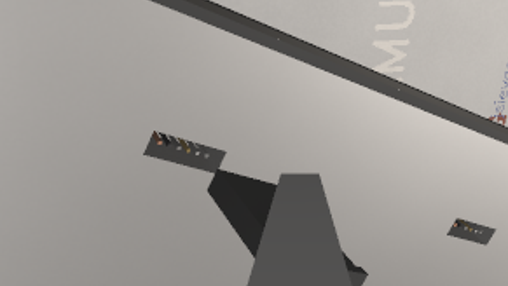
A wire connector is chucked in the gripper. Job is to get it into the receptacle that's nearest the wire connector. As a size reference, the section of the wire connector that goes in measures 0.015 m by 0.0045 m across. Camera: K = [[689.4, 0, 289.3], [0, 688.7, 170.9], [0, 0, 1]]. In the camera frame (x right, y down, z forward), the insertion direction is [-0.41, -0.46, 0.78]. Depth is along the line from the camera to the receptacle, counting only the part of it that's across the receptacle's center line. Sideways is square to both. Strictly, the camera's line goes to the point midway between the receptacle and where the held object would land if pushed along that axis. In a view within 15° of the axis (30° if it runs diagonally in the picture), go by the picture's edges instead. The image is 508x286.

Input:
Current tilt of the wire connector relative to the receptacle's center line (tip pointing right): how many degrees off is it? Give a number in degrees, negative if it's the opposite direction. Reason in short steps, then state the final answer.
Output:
Tip at [246, 187]
10 mm back along its center line: [269, 216]
If it were straight, that would be at [267, 216]
The difference has a component of 1.1 px right
At about 5.86 px/mm, that's 1.1 / 5.86 = 0.2 mm
Its tail end leans asin(0.2 / 10) = 1° that way, so its tip points left
Answer: -1
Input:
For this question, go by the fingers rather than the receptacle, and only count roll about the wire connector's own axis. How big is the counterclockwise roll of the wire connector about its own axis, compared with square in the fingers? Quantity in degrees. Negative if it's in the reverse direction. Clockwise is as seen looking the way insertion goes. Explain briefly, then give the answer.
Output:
Across its tip, its midline runs from [241, 198] to [251, 177]
Square in the fingers, that would run from [246, 198] to [246, 177]
So it's rolled about 29° clockwise
Answer: -29
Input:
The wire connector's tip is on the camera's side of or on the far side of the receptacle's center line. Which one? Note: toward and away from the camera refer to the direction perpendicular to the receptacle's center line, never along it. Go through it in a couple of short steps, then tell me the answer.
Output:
Tip at [246, 187], receptacle at [186, 153]
Gap along the axis ≈ 10.7 mm
Pushed straight in, it lands at [226, 161]
Its miss has a component of 29.8 px away from the camera
Scale that way ≈ 4.39 px/mm
Offset = 29.8 / 4.39 = 6.8 mm
Answer: far side
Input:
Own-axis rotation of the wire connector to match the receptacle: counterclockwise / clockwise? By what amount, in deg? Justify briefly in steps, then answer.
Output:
Across its tip, its midline runs from [241, 198] to [251, 177]
Matched to the receptacle, that would run from [241, 198] to [251, 177]
So it's rolled about 0°
Answer: 0 degrees
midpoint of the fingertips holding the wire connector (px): [299, 227]
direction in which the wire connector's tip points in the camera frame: [-0.43, -0.46, 0.77]
